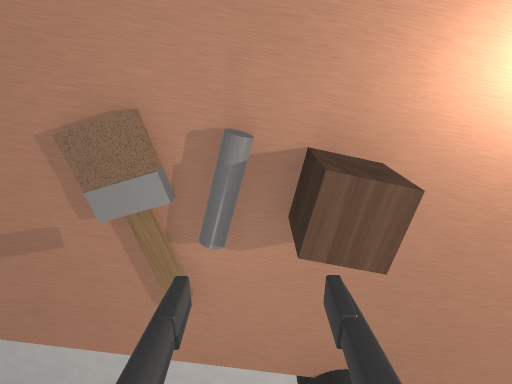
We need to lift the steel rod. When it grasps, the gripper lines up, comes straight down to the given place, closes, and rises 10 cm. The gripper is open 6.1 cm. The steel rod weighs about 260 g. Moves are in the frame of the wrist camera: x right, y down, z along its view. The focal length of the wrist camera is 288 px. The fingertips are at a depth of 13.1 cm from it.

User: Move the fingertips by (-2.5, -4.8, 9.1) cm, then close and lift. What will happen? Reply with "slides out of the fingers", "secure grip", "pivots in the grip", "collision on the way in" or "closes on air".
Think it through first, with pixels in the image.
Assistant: Open fingertips: (185, 188) and (264, 187)
Their height above the table: 0.4 cm
Way in: clear.
The fingers overlap it by 1.7 cm from their tips.
Width at the pads: 2.5 cm
Once gripped, the pads press on it head-on.
Weight: about 260 g
Center of mass: (224, 191), 0.0 cm horizontally from the middle of where it's gripped
The pads can hold that.
Answer: secure grip

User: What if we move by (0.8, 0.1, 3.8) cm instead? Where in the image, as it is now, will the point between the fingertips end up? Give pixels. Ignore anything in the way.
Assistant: (270, 269)

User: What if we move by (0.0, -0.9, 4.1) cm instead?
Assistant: (257, 251)

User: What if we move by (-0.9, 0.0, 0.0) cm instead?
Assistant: (238, 290)

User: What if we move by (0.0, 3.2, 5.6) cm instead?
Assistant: (257, 310)
